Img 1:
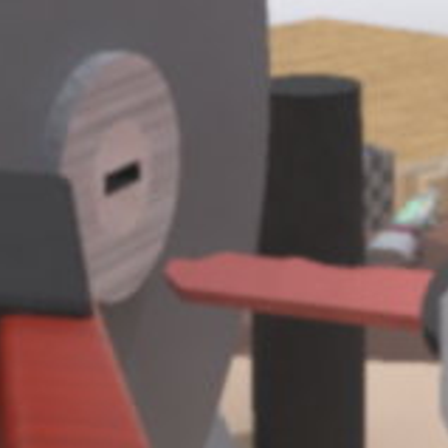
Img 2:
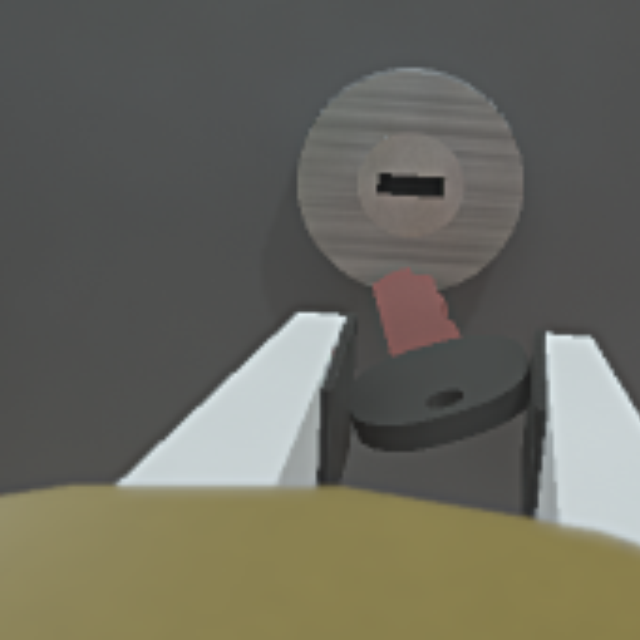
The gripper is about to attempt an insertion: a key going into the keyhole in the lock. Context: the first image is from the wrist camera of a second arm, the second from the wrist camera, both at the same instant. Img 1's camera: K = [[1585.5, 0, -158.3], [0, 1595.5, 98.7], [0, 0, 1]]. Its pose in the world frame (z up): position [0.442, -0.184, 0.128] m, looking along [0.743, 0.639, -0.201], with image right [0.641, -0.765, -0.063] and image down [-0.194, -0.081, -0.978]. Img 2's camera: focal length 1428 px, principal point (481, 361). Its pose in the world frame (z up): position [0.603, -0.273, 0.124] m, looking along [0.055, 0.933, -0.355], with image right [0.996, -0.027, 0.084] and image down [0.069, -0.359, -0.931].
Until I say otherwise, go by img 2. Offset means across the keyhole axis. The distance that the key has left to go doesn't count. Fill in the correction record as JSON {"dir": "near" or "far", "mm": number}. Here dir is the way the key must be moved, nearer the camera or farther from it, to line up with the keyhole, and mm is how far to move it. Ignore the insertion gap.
{"dir": "near", "mm": 11}
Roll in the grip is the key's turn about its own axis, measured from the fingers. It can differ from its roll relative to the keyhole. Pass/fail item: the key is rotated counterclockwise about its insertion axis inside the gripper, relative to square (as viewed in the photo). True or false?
True
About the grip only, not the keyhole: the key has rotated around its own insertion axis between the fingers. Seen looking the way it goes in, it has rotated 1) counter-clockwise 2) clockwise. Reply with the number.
1
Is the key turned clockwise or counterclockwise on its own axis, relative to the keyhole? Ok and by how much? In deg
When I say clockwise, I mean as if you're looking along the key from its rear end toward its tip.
18° counterclockwise
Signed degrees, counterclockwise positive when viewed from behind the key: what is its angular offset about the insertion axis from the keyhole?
+18
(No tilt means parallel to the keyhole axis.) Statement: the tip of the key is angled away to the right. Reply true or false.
false
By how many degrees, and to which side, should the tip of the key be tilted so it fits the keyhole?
6° to the right
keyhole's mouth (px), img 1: (122, 177)
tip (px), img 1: (169, 271)
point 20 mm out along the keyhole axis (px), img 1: (281, 197)
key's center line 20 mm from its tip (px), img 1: (339, 291)
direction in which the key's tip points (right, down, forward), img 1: [-0.84, -0.05, 0.54]
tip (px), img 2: (402, 277)
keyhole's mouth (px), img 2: (411, 185)
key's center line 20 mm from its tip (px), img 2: (419, 329)
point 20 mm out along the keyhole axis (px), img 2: (412, 227)
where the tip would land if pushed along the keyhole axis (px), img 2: (402, 263)
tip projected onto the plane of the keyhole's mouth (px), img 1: (122, 264)
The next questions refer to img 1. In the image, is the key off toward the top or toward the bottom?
Bottom
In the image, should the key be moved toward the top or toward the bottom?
Top
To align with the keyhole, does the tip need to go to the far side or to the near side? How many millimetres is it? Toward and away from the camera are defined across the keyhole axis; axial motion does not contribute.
3 mm to the near side
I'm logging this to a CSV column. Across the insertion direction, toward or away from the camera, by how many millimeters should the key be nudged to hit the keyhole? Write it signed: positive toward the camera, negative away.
3
